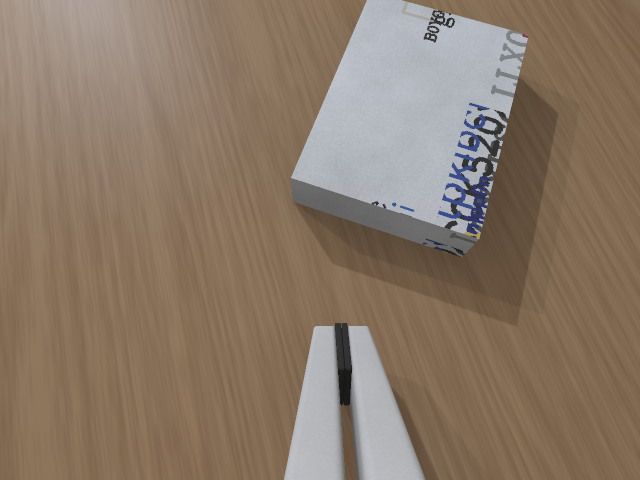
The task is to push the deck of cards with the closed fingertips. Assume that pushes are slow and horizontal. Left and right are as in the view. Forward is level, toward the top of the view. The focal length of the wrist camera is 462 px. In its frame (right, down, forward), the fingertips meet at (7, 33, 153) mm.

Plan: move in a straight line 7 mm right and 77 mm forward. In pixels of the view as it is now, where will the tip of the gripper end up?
(355, 141)

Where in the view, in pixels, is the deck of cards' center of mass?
(413, 116)

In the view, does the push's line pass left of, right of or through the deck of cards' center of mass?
Left of it

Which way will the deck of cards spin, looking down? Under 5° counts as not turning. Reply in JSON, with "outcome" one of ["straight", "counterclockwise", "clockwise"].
{"outcome": "clockwise"}
